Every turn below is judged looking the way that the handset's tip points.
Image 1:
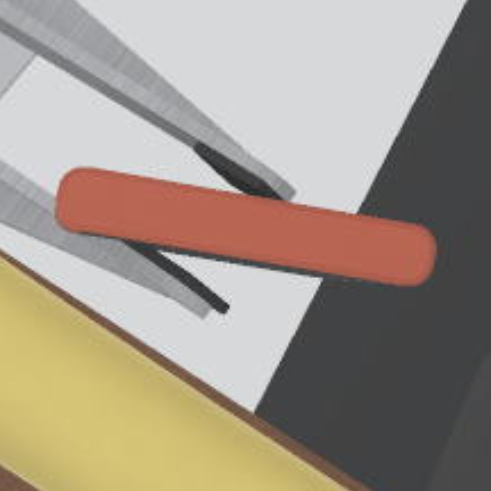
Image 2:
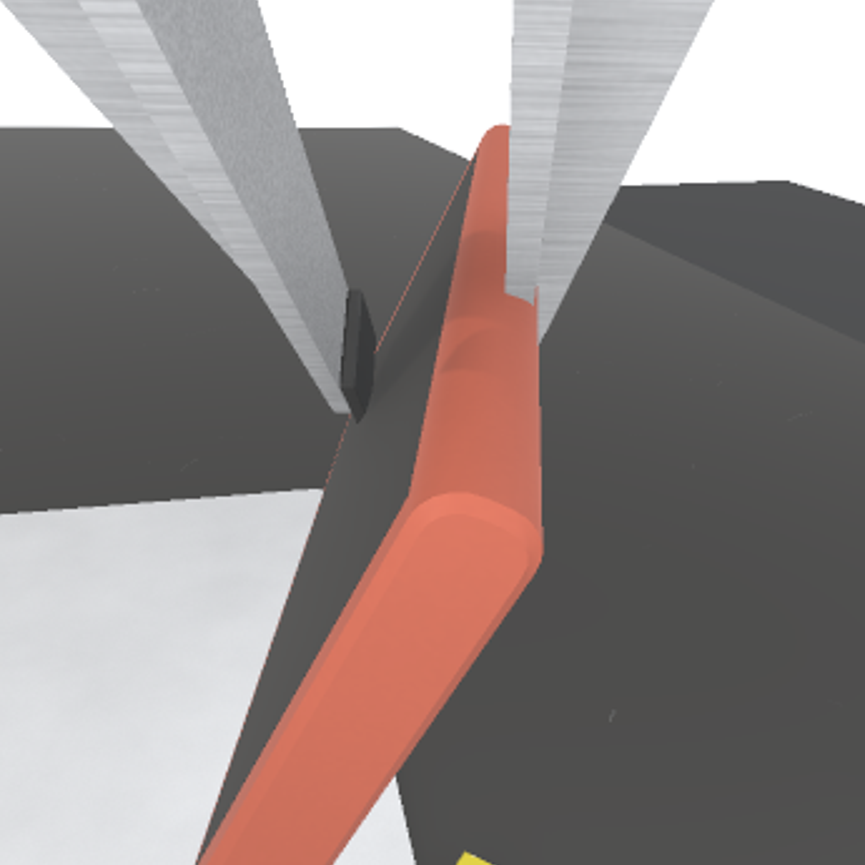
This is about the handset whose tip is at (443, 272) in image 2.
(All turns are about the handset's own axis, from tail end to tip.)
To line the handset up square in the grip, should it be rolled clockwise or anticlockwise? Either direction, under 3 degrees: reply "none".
Anticlockwise

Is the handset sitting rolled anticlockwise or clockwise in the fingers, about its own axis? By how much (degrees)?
Clockwise, 26.1 degrees

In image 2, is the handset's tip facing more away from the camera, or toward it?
Away

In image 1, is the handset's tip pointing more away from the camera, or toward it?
Toward
